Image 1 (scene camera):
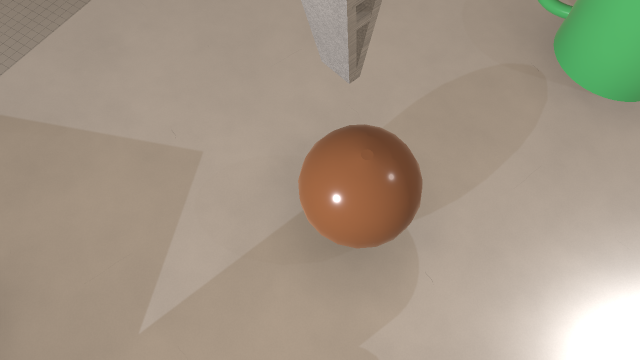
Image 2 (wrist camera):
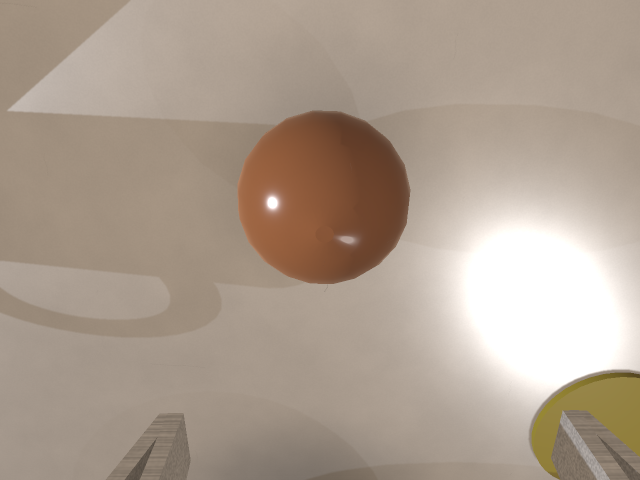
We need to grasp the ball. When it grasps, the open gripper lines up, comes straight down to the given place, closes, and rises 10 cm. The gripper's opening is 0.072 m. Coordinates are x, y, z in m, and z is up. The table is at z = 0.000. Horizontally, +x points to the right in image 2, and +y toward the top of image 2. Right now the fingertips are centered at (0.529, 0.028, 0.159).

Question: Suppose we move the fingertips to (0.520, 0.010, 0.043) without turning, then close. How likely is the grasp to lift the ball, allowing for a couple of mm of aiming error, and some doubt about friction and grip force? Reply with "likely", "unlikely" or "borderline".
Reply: borderline

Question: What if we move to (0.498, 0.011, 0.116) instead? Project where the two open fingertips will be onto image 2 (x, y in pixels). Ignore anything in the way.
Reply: (116, 365) and (371, 363)
